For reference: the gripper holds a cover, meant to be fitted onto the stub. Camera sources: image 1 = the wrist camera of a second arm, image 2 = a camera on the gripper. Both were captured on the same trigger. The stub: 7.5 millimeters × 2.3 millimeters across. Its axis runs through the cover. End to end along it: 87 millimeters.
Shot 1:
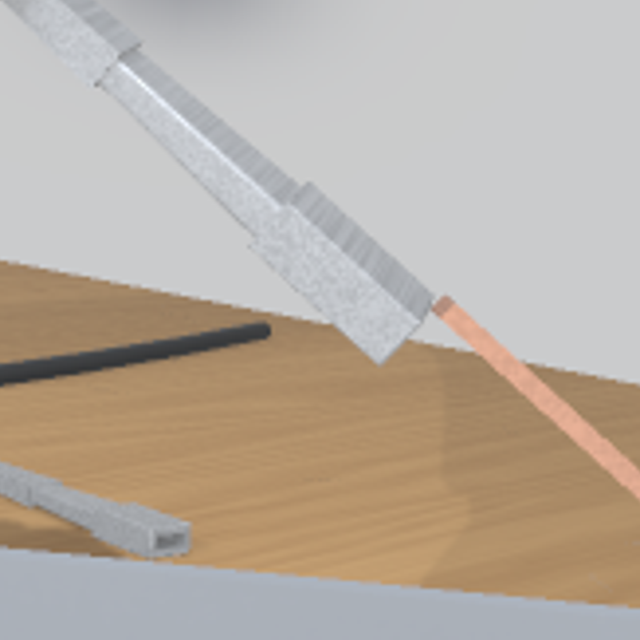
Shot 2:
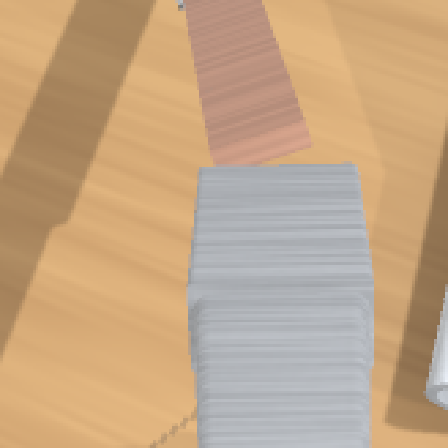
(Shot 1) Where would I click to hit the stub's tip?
(442, 306)
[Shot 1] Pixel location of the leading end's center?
(408, 331)
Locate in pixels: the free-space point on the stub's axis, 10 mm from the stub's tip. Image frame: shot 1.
(373, 243)
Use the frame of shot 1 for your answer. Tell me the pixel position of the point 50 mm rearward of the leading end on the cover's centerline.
(67, 19)
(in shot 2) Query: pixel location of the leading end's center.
(279, 203)
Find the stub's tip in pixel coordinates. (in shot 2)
(261, 148)
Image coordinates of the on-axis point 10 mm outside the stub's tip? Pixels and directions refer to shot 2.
(275, 201)
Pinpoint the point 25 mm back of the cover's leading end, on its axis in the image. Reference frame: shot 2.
(282, 379)
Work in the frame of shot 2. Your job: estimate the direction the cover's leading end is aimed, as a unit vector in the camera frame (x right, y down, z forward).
[-0.01, -0.41, 0.91]
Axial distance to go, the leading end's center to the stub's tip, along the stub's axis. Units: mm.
0.8 mm
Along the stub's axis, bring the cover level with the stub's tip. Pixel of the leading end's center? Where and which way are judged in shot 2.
(277, 199)
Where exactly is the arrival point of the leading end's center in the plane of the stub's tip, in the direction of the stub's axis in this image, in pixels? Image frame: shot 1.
(414, 336)
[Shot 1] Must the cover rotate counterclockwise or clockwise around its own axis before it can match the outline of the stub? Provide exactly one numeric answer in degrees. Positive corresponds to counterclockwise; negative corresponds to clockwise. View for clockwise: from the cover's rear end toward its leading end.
15.9
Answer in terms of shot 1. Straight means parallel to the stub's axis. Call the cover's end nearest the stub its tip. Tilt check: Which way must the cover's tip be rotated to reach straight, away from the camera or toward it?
The tip must be rotated 5.9° away from the camera.
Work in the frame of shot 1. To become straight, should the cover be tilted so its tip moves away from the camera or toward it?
It should be tilted so its tip moves away from the camera.
